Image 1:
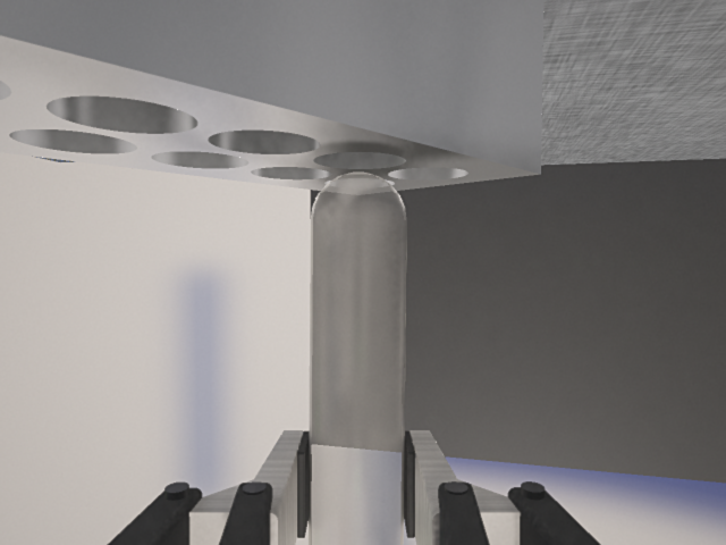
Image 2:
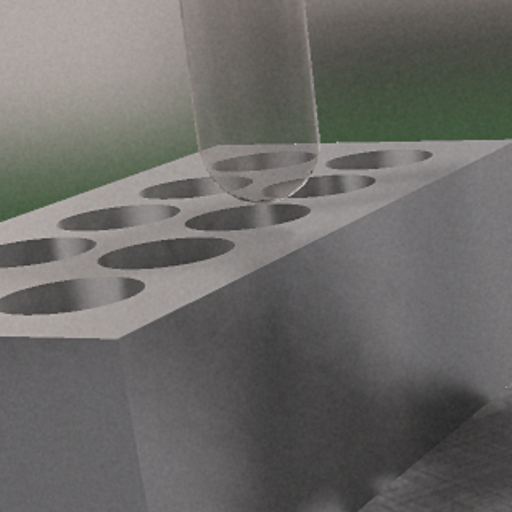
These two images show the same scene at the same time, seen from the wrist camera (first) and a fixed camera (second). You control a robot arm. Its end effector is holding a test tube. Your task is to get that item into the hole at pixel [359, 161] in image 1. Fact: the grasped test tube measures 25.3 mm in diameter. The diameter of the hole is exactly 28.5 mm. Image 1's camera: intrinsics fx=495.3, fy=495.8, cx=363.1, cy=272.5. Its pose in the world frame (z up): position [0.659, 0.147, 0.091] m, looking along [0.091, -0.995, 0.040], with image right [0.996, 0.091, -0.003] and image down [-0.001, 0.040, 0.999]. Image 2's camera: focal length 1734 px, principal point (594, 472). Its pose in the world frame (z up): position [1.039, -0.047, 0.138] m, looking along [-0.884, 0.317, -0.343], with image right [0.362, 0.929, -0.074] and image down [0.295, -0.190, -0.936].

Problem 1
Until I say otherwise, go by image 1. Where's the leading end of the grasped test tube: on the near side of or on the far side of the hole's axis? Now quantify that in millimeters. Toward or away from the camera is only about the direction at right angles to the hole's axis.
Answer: Near side, 22.6 mm

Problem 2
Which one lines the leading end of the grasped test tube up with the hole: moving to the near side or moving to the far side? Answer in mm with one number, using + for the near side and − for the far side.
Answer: -22.6

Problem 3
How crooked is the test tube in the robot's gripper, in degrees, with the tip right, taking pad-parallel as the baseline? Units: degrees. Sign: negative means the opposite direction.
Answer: 0

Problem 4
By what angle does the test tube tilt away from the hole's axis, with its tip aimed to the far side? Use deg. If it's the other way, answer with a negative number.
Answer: 1

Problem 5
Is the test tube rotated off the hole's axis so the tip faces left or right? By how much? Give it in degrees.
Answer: 0°

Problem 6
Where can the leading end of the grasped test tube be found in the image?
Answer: (359, 173)

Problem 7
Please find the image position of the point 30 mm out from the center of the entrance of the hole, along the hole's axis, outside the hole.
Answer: (359, 258)

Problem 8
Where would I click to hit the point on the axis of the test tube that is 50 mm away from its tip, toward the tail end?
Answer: (357, 363)

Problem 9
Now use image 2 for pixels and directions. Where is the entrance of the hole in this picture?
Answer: (166, 252)

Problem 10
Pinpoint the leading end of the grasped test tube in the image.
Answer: (266, 201)

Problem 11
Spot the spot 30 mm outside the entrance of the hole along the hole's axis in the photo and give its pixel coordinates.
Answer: (143, 108)

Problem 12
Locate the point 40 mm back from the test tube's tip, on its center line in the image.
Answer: (242, 8)

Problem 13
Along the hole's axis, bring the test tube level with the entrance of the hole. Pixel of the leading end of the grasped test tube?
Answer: (271, 235)

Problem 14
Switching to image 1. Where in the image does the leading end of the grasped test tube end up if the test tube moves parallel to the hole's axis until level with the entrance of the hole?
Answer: (359, 145)
